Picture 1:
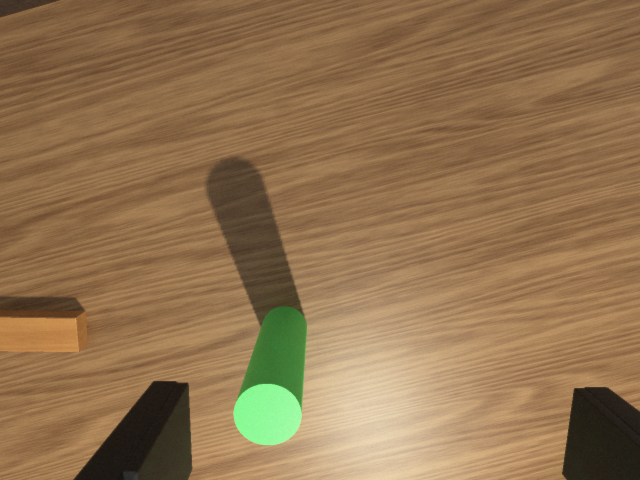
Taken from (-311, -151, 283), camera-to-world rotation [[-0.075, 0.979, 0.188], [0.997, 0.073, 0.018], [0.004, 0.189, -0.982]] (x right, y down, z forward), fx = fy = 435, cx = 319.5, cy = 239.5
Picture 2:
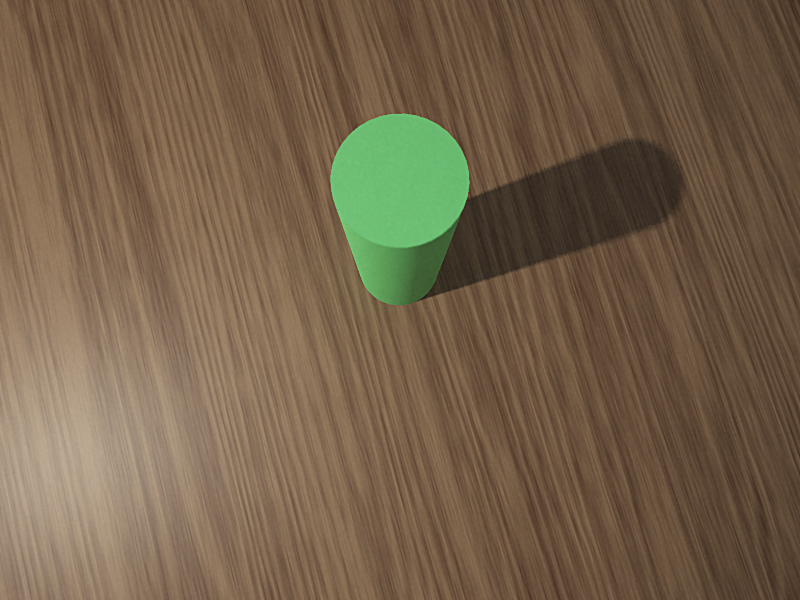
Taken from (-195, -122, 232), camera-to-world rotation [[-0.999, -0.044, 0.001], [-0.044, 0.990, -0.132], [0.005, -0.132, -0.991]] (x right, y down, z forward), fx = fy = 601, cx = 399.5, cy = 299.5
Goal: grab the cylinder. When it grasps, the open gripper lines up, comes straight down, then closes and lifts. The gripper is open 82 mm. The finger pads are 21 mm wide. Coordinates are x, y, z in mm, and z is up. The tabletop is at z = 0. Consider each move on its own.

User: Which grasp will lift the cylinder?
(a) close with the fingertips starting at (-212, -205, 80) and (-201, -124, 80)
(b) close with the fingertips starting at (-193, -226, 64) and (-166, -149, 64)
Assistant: (a)

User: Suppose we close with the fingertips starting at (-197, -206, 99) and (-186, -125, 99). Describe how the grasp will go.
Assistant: It's held firmly, and lifts cleanly.

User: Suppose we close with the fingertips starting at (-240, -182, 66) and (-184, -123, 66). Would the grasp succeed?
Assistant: No.

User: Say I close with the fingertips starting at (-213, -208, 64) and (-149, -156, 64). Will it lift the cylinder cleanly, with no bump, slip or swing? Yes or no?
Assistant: No

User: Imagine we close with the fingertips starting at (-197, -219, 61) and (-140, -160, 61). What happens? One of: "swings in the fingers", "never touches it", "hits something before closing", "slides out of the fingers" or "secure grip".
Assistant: never touches it

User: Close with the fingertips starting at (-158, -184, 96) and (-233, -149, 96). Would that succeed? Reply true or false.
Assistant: true

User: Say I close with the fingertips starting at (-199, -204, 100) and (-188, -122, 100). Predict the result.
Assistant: It's held firmly, and lifts cleanly.

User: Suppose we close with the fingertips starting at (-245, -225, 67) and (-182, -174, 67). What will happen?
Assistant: A finger hits the cylinder on the way in.

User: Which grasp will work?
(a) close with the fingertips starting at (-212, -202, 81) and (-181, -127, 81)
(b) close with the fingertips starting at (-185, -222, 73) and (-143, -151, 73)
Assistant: (a)

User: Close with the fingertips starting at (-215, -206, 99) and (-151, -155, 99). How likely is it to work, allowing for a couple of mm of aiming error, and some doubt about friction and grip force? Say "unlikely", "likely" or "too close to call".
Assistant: too close to call
